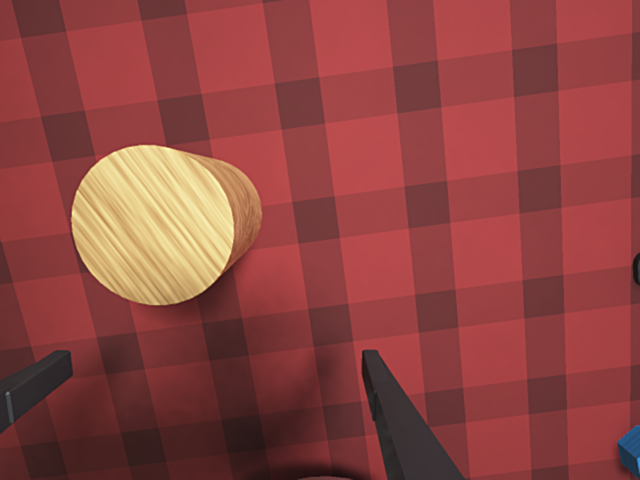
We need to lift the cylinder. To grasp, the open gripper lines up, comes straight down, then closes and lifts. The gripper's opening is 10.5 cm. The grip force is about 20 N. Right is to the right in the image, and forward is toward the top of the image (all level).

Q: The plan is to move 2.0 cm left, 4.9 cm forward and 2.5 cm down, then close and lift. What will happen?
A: It's held firmly, and lifts cleanly.

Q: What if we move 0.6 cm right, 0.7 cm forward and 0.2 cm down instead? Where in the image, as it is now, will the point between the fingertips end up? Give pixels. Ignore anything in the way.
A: (236, 340)
